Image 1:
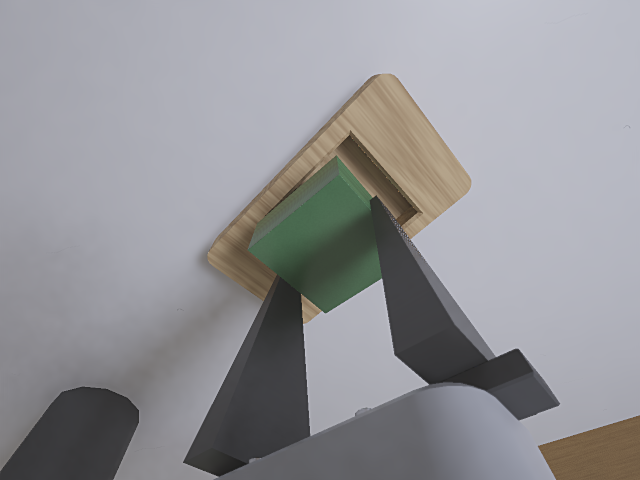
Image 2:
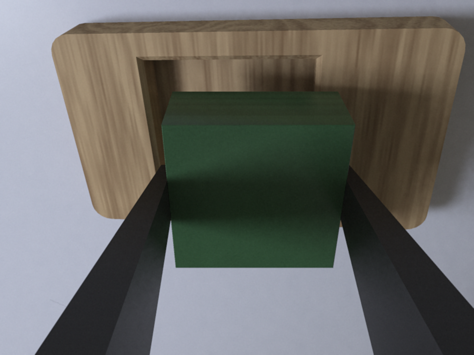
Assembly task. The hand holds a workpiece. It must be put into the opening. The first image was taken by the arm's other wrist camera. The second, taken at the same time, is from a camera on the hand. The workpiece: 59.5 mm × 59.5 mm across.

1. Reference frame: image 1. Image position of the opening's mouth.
[345, 215]

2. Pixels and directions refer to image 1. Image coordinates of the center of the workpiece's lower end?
[329, 226]

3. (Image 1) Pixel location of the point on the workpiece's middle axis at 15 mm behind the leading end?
[330, 240]

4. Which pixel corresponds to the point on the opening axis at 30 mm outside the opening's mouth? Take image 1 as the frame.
[354, 237]

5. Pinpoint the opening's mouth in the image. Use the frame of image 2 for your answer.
[231, 139]

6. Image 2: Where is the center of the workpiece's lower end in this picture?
[253, 162]

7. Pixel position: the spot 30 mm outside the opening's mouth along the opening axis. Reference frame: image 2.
[221, 178]

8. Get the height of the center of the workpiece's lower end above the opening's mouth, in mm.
10

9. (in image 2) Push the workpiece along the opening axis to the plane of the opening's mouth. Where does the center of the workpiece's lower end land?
[255, 150]

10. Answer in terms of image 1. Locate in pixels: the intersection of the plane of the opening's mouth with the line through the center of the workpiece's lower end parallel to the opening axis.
[328, 220]

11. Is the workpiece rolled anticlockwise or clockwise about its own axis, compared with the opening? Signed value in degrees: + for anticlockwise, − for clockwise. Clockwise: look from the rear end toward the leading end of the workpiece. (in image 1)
-2.6

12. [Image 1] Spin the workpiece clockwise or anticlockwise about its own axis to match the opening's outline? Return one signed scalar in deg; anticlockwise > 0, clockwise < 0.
2.6

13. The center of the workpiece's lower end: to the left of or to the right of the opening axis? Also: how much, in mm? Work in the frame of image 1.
11 mm left

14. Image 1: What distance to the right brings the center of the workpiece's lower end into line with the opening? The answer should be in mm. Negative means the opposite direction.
11

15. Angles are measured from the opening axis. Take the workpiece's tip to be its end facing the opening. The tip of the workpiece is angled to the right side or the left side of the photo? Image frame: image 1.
It is angled to the right side.

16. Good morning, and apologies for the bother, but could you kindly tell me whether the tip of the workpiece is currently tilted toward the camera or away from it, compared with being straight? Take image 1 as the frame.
Toward
